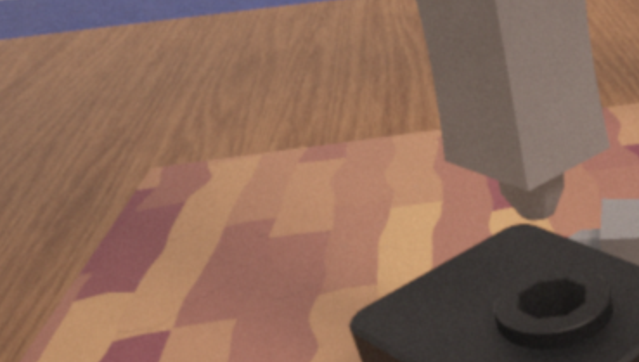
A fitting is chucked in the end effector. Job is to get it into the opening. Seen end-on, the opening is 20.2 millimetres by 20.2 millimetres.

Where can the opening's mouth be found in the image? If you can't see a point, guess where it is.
(552, 297)

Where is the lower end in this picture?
(537, 212)

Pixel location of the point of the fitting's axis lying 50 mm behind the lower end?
(507, 35)

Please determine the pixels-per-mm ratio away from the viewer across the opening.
1.8

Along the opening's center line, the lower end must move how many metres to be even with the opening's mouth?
0.029 m

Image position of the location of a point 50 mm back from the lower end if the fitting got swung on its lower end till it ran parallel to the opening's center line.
(507, 35)

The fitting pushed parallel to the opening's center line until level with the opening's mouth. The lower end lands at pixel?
(552, 295)

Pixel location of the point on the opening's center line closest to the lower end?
(537, 214)

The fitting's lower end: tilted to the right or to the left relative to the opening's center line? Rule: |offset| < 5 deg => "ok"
ok

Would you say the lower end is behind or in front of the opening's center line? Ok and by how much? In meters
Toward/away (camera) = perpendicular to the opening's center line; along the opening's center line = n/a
Behind, 0.001 m
